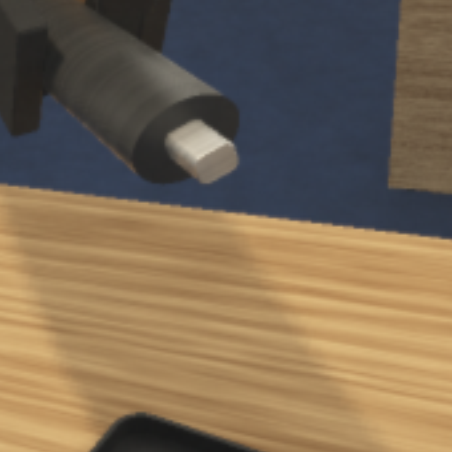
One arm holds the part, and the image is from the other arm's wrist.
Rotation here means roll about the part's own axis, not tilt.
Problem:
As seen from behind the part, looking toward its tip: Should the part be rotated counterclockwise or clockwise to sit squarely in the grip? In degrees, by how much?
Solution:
16° counterclockwise
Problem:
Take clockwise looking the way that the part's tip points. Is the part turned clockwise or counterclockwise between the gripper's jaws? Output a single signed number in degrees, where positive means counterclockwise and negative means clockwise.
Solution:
-16
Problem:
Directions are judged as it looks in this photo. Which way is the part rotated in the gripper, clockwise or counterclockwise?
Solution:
counterclockwise
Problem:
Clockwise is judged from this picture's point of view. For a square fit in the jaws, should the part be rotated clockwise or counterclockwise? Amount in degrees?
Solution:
16° clockwise
